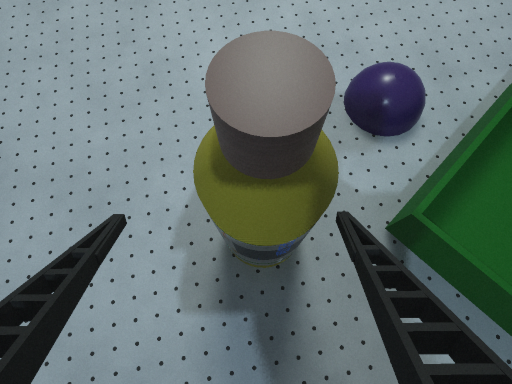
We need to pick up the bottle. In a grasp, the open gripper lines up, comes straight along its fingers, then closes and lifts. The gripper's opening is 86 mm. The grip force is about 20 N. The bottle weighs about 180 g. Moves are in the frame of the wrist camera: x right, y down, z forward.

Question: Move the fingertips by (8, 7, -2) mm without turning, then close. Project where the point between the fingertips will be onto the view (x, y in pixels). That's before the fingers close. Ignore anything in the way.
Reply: (249, 234)

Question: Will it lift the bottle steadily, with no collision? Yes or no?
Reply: No
